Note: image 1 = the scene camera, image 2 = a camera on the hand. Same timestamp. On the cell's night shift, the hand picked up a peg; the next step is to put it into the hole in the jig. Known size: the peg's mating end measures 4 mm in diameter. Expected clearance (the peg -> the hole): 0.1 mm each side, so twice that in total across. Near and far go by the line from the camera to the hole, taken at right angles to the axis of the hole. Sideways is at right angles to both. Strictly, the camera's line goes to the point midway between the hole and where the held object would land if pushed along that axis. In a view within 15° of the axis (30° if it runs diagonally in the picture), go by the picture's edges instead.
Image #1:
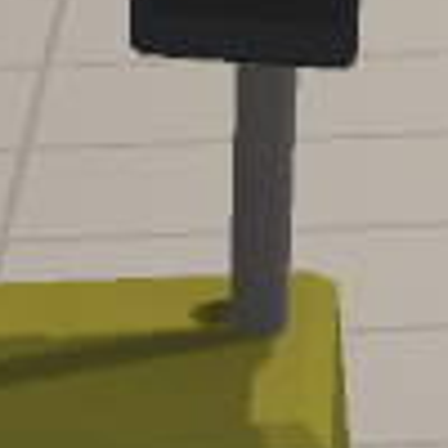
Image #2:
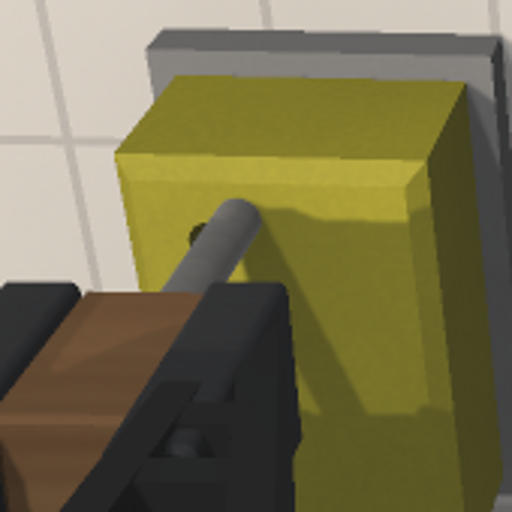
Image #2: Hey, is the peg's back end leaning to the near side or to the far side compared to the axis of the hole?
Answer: near side
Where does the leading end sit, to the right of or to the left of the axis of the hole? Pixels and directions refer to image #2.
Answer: right
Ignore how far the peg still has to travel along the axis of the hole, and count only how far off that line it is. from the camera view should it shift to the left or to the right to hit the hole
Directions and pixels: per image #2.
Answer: to the left
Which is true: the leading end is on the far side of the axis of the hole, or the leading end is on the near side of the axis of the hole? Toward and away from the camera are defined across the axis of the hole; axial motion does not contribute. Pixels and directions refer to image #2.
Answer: near side
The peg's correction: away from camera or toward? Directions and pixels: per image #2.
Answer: Away from the camera.
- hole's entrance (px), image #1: [220, 312]
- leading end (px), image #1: [258, 322]
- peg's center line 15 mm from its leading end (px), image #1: [264, 123]
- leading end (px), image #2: [238, 219]
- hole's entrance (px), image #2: [212, 243]
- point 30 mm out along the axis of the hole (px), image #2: [77, 452]
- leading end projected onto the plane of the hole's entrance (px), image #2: [239, 216]
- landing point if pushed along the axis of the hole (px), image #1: [258, 328]
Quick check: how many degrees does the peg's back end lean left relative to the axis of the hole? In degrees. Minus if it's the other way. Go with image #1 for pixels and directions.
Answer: -6
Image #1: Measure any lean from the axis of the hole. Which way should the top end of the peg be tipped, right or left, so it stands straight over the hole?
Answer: It should be tipped left.
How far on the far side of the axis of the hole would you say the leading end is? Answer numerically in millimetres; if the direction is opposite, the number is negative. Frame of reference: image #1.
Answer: -3
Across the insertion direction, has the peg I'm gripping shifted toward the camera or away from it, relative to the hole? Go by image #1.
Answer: It has shifted toward the camera.
